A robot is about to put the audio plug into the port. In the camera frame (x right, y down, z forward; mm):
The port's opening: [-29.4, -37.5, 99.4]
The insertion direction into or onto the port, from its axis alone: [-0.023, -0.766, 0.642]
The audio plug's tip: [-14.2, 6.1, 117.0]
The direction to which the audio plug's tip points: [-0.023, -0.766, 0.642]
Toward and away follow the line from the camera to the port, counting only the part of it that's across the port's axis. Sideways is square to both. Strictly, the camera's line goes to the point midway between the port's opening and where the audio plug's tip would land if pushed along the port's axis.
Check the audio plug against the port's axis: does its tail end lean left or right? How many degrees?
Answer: 0.0°
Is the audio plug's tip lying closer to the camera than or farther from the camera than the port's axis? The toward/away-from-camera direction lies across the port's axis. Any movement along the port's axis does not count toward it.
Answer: Farther
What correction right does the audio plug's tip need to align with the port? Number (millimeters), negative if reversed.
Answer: -25.1
